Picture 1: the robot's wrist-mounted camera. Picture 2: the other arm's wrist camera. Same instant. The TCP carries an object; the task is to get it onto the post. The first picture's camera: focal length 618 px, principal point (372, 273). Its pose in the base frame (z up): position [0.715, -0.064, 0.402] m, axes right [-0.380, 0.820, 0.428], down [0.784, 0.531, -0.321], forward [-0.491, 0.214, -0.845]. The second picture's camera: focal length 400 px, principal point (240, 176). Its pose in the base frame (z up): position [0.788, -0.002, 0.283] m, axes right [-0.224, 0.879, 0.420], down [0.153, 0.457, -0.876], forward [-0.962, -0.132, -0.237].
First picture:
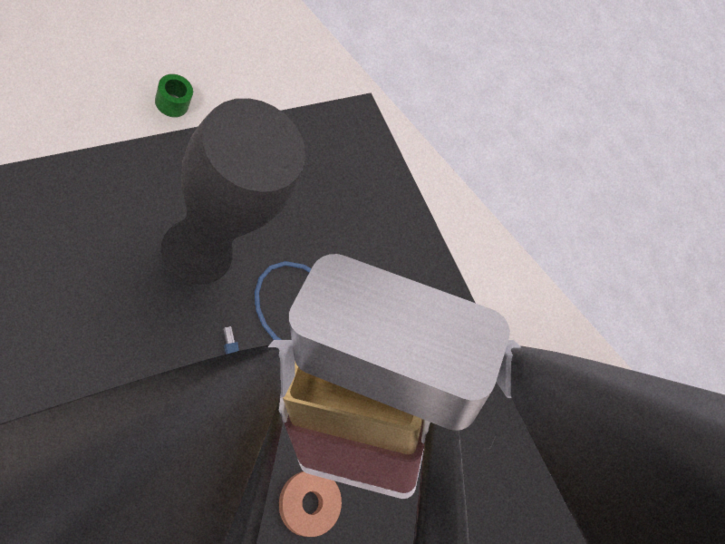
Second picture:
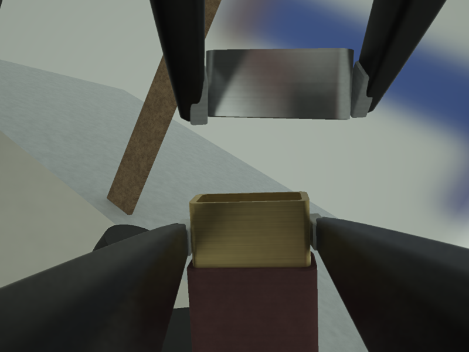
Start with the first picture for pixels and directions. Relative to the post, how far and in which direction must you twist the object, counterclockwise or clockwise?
Twist it 7° counterclockwise.

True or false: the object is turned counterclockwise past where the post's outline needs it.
False

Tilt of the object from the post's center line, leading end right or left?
Left

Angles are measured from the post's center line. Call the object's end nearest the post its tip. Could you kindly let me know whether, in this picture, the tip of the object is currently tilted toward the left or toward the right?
The tip is tilted toward the left.

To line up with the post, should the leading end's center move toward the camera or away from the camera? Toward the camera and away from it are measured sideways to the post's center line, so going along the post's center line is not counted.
Away

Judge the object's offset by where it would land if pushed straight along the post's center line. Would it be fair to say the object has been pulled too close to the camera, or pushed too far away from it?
pulled

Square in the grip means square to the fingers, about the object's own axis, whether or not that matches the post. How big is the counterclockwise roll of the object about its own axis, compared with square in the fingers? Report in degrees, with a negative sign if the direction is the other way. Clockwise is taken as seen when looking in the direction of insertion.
-21
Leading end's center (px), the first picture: (392, 360)
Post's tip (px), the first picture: (355, 388)
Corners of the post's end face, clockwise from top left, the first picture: (296, 346), (430, 378), (418, 433), (278, 398)
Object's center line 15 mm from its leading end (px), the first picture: (397, 332)
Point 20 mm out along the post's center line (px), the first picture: (352, 357)
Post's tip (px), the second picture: (249, 197)
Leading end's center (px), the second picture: (277, 118)
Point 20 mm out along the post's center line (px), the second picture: (247, 137)
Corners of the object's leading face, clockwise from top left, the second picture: (200, 116), (219, 116), (347, 119), (350, 120)
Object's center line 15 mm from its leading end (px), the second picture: (279, 70)
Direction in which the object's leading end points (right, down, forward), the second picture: [-0.02, 0.99, 0.15]
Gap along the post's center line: 25.8 mm
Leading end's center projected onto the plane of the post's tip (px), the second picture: (279, 196)
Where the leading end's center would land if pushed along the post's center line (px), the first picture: (390, 399)
